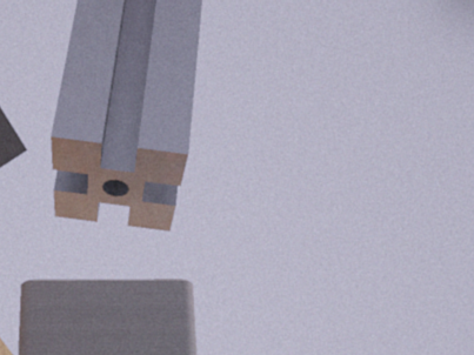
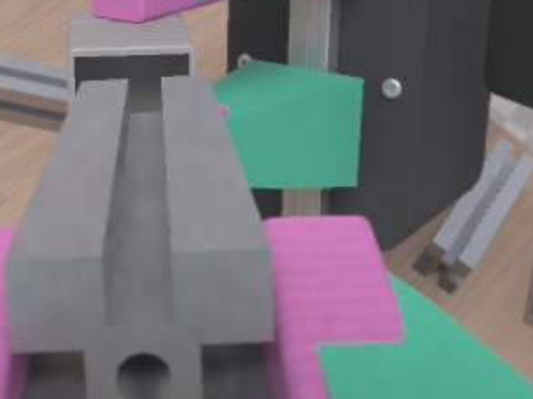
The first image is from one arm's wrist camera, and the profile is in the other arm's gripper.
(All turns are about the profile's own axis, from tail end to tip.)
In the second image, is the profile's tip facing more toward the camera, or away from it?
away

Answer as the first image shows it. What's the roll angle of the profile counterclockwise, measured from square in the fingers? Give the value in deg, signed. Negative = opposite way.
-2

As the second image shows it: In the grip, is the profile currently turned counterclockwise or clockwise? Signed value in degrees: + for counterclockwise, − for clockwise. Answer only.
2
